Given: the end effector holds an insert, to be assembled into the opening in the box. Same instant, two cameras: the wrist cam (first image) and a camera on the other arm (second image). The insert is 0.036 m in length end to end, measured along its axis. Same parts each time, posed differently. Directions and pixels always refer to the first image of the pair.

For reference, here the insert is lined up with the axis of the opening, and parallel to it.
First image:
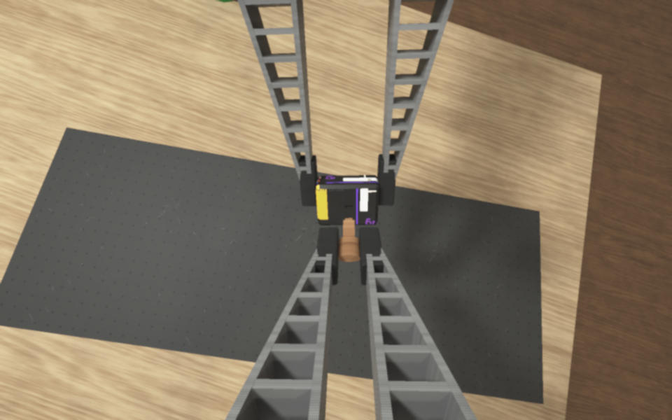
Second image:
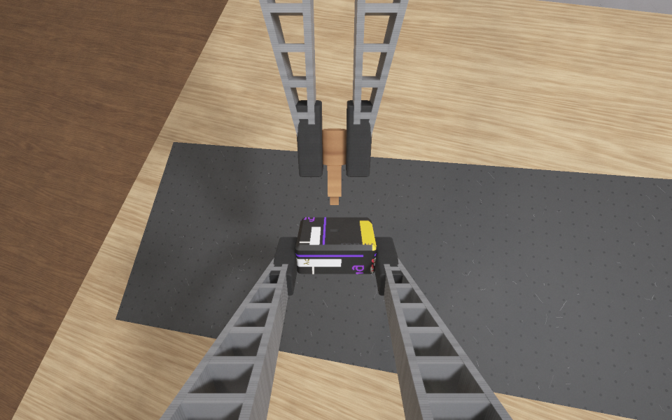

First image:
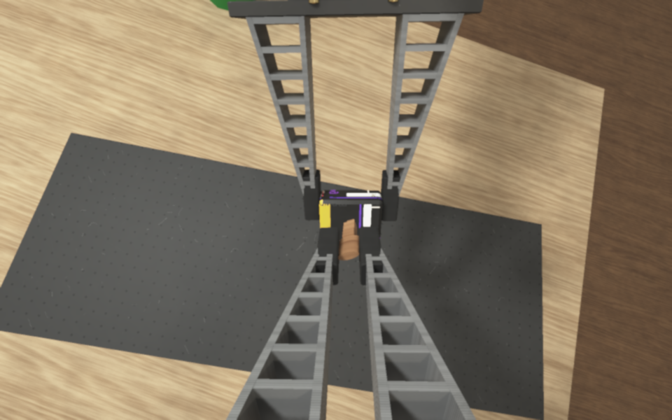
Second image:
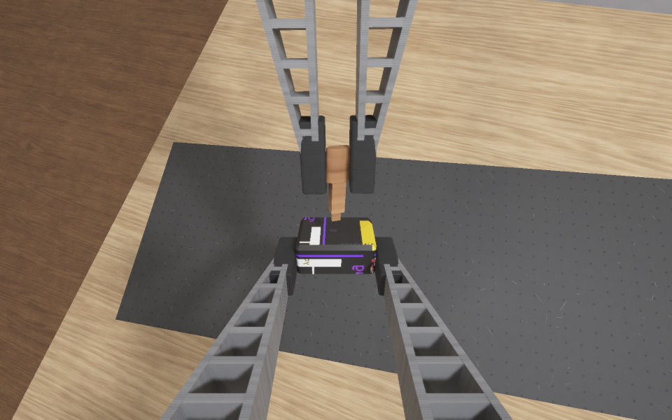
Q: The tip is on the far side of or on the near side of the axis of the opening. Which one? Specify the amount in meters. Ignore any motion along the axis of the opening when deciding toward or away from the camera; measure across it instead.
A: Near side, 0.0068 m

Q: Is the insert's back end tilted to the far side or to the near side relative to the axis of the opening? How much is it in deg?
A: Near side, 3.2 degrees
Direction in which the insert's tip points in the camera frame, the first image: [0.08, -0.43, 0.90]
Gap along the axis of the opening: 0.0103 m

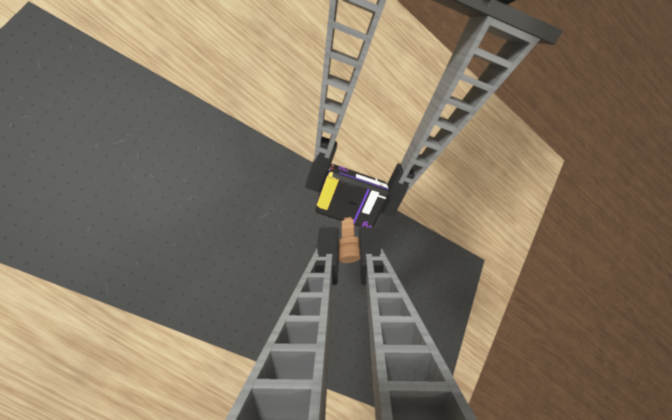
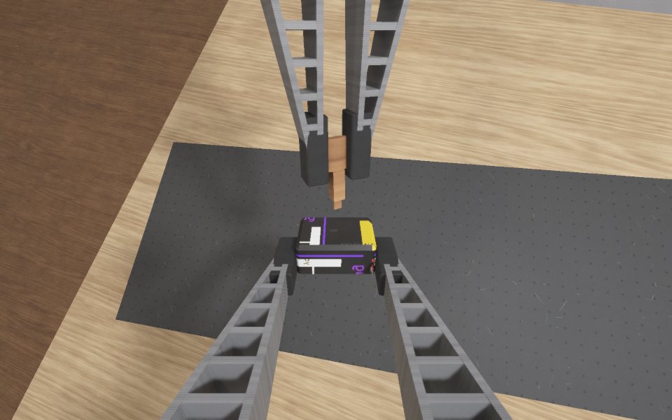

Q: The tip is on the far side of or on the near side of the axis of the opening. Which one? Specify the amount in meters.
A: Far side, 0.0040 m

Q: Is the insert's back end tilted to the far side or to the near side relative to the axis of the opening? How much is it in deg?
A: Far side, 1.4 degrees
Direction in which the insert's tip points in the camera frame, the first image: [0.02, -0.51, 0.86]
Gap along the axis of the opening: 0.0101 m
